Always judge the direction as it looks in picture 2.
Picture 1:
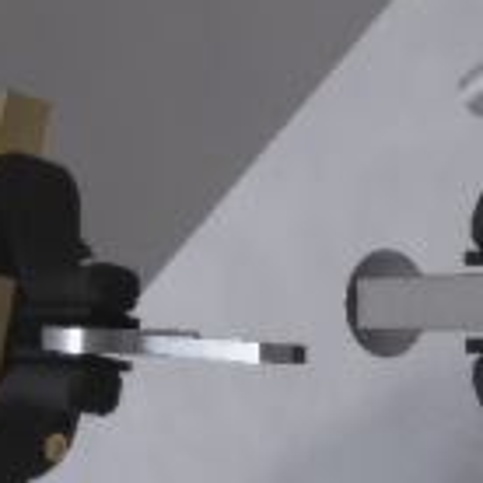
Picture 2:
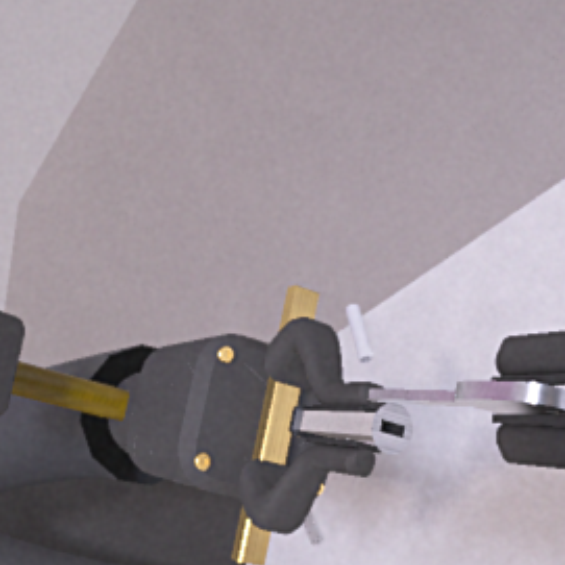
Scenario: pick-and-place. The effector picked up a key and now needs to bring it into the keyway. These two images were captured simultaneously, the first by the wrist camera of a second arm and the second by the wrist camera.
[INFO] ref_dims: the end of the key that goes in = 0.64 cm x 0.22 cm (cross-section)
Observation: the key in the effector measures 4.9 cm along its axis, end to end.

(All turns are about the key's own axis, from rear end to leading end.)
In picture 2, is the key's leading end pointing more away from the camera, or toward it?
Away

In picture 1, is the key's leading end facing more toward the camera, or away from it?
Toward
